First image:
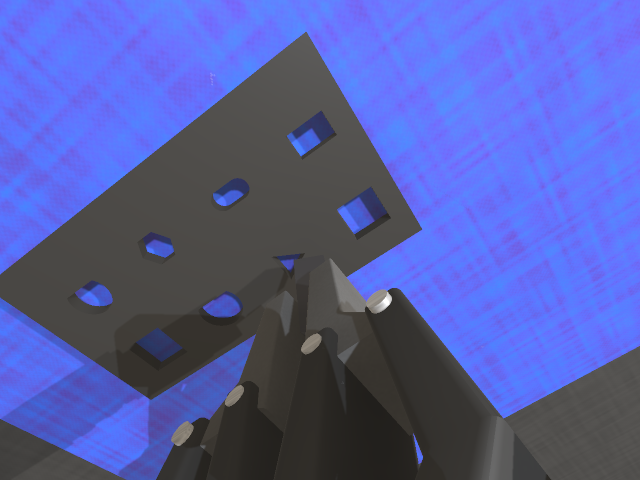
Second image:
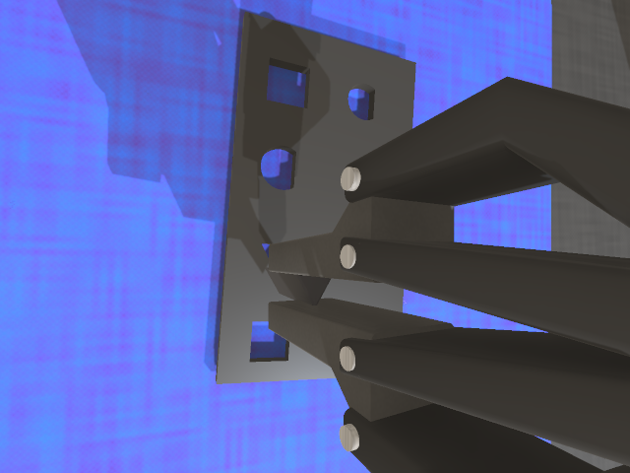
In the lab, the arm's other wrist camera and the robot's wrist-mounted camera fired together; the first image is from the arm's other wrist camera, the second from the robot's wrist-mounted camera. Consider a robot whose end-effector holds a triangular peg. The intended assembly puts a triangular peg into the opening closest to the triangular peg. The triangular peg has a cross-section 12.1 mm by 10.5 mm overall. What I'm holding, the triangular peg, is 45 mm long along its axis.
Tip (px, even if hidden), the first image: [309, 263]
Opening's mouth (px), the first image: [289, 263]
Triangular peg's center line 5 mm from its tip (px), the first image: [310, 270]
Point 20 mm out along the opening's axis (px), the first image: [291, 289]
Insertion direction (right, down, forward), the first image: [-0.11, -0.46, 0.88]
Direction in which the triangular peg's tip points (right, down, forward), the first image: [-0.11, -0.46, 0.88]
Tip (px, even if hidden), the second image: [278, 276]
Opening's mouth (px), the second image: [276, 253]
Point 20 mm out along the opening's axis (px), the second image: [288, 253]
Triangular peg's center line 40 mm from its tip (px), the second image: [310, 283]
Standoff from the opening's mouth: 9.5 mm
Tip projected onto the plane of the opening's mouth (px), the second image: [273, 274]
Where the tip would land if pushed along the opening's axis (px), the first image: [307, 253]

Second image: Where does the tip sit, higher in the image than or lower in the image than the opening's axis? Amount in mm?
Lower, 9.2 mm

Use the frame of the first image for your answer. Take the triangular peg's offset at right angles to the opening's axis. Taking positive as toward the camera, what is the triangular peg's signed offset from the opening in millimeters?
+4.0 mm

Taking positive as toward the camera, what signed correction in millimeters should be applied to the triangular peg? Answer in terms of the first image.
-4.0 mm
